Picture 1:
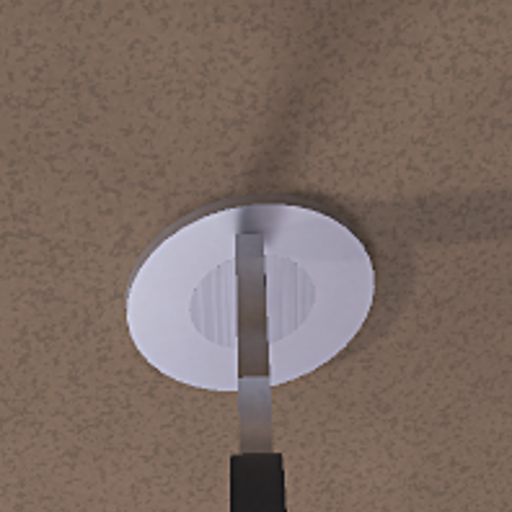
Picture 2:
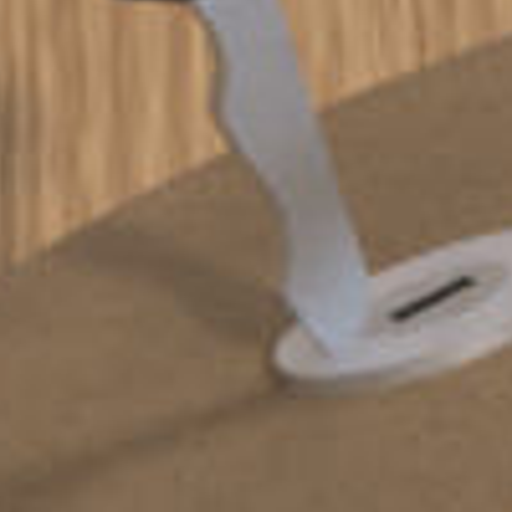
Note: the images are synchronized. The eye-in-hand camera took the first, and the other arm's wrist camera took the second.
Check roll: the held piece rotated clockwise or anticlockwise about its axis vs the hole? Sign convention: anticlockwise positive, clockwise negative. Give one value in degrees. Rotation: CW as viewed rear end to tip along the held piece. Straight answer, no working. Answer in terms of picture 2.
0

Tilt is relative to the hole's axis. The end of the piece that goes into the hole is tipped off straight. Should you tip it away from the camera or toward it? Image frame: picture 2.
toward

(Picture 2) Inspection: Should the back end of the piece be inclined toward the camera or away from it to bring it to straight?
The back end should be inclined 8° away from the camera.

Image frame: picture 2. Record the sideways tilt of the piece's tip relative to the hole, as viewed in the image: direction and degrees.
Left, 3°

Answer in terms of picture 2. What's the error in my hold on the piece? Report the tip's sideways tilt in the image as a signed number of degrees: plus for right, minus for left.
-3°

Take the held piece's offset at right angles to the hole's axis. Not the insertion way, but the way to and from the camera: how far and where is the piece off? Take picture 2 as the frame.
3.0 mm too close to the camera
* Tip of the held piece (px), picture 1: (249, 242)
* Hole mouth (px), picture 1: (252, 302)
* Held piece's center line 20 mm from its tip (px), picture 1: (254, 392)
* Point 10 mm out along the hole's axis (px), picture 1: (269, 372)
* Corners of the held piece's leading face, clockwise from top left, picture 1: (235, 234), (263, 233), (263, 249), (236, 250)
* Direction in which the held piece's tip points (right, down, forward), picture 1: [-0.02, -0.57, 0.82]
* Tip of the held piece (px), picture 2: (337, 343)
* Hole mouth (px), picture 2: (432, 299)
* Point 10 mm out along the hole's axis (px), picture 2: (387, 182)
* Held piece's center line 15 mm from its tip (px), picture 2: (279, 170)
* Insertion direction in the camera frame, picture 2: [0.34, 0.91, 0.25]
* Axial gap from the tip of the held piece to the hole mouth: 0.4 mm
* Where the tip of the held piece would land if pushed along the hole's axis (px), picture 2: (338, 348)
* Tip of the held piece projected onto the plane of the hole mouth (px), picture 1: (248, 239)
